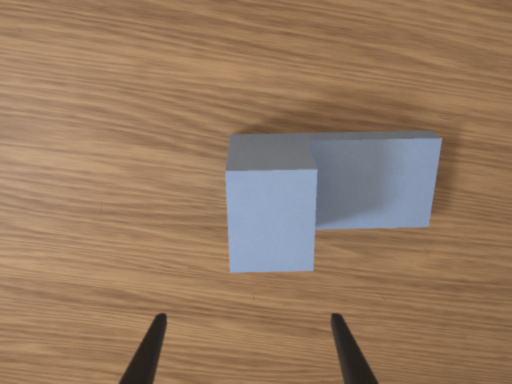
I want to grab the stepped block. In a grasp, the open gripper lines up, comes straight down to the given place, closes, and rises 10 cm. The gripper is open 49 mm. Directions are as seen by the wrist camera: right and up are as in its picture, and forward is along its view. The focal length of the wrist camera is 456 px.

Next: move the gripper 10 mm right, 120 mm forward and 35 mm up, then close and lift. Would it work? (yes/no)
yes

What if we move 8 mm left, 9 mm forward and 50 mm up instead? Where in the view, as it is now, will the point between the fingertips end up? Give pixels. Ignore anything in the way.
[224, 155]

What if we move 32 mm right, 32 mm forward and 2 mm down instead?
[336, 300]
